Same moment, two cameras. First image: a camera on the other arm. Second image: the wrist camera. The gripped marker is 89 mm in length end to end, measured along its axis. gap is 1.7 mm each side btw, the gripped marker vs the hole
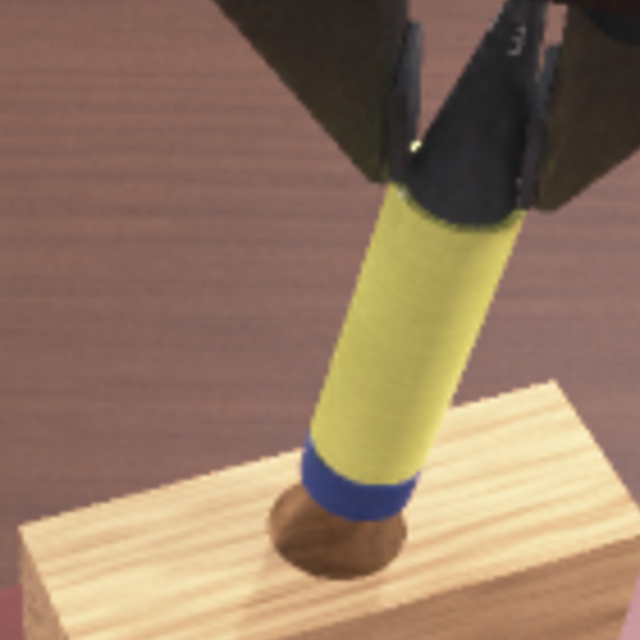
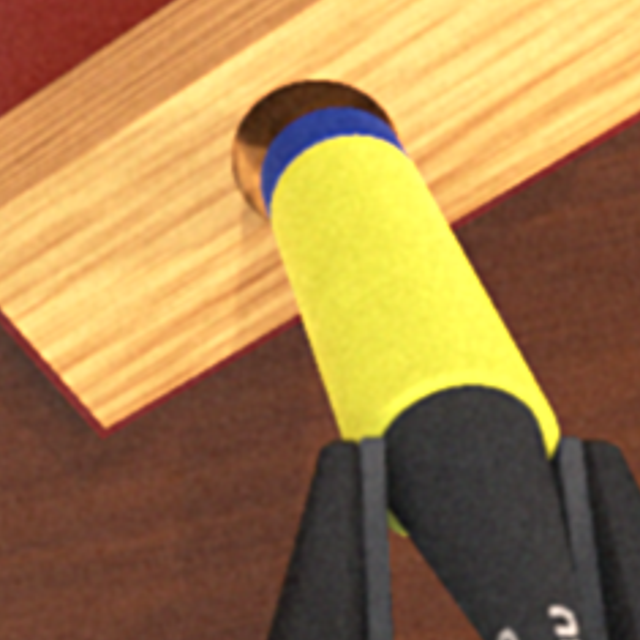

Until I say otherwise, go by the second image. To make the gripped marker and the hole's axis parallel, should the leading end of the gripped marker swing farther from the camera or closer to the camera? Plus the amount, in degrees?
1.0° farther

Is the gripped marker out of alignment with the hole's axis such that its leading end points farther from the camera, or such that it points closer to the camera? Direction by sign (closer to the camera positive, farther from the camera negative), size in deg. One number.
1.0

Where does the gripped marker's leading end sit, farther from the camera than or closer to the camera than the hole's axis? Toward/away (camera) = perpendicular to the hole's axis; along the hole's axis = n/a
Closer

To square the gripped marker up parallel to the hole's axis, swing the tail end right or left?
Left

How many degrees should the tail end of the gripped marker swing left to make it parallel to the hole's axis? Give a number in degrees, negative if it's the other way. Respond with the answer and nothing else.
8.3

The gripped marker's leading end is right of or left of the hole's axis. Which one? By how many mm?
2 mm right

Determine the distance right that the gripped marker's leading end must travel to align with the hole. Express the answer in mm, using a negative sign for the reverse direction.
-2
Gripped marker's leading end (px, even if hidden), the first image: (355, 480)
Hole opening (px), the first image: (336, 527)
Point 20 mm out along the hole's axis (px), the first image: (349, 430)
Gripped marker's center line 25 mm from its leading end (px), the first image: (399, 358)
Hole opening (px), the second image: (315, 158)
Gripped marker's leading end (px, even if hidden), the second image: (332, 172)
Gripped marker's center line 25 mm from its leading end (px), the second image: (379, 279)
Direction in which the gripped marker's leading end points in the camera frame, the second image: [-0.15, -0.43, 0.89]
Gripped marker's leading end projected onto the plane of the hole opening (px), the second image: (329, 143)
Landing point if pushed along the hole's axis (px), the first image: (349, 519)

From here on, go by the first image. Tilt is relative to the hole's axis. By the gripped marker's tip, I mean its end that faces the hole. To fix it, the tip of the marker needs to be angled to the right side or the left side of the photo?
It needs to be angled to the right side.

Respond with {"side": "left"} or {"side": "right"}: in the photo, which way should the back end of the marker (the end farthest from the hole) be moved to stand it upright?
{"side": "left"}
